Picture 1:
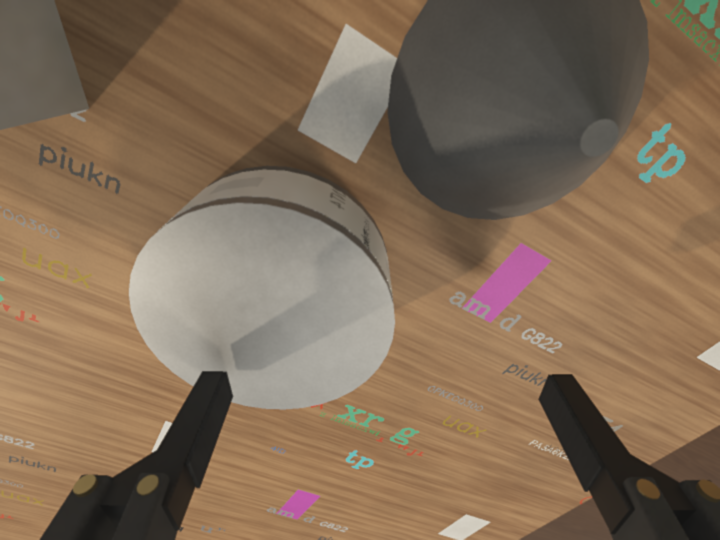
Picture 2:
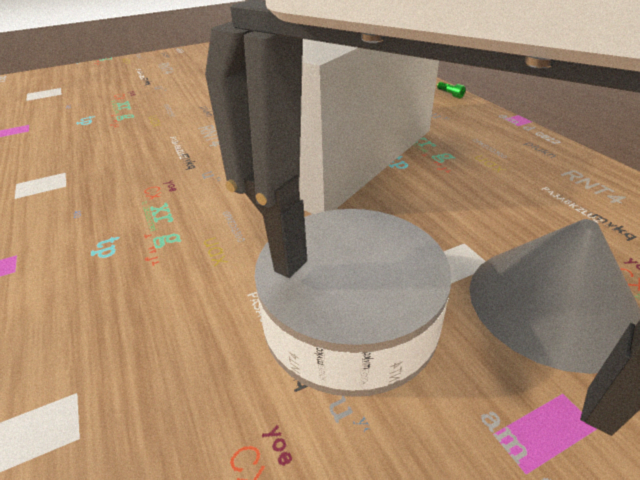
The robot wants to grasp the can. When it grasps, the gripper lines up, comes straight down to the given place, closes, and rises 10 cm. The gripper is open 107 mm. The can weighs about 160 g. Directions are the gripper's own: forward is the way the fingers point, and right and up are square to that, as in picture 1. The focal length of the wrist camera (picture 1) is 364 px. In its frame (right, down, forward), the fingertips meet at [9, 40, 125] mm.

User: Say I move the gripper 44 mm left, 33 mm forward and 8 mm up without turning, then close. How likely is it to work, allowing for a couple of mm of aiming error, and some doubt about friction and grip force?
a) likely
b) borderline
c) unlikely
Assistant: a

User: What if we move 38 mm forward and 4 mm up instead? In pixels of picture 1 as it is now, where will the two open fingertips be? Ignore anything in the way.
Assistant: [256, 306] and [507, 308]

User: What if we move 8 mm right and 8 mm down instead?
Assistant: [258, 400] and [559, 402]

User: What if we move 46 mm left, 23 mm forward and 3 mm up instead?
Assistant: [128, 330] and [402, 333]
